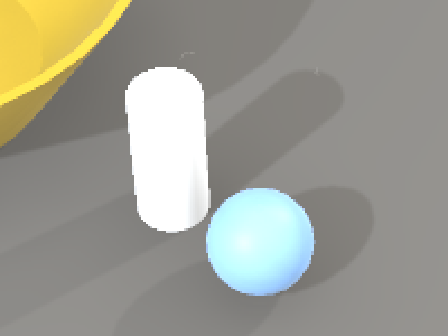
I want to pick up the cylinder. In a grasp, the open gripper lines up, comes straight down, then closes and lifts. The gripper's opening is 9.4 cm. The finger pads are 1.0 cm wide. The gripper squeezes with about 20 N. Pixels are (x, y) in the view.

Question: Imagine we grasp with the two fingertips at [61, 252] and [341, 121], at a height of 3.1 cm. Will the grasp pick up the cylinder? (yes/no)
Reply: no
